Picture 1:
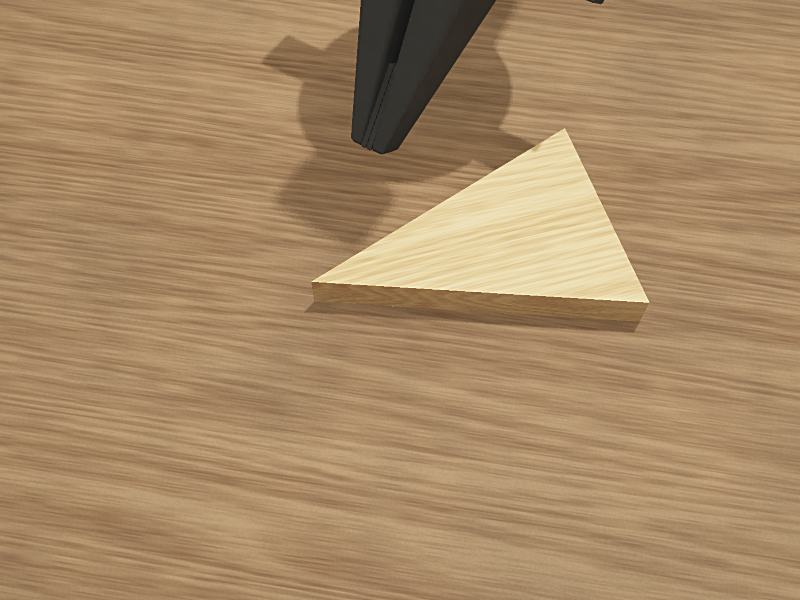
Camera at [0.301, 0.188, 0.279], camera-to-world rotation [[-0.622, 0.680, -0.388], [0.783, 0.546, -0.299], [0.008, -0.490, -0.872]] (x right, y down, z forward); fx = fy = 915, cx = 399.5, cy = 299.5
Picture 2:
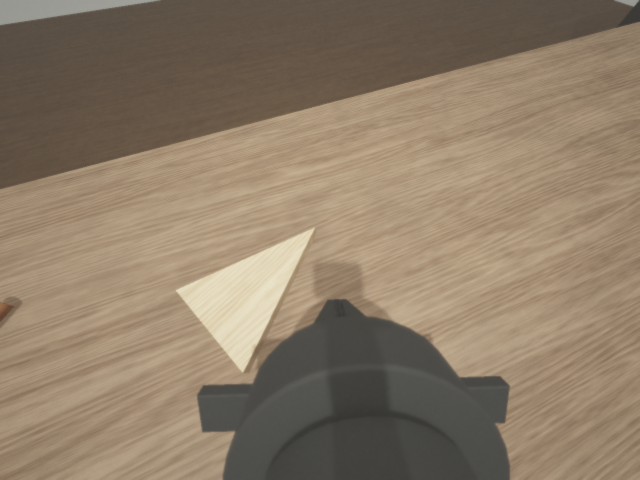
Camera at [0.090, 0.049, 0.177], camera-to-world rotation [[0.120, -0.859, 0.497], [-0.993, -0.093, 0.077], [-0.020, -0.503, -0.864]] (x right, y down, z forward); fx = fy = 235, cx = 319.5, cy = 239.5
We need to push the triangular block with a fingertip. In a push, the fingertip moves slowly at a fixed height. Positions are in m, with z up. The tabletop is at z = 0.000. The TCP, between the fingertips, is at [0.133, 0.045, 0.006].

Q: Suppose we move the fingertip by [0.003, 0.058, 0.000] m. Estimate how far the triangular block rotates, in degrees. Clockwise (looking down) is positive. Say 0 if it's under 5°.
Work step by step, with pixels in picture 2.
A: The push goes from [337, 308] to [258, 295].
In picture 2, it goes mostly left.
The center of mass is at [250, 292].
The push's line passes through the center of mass.
Pushing left, through the center of mass, slides it with almost no turn.
Answer: 0
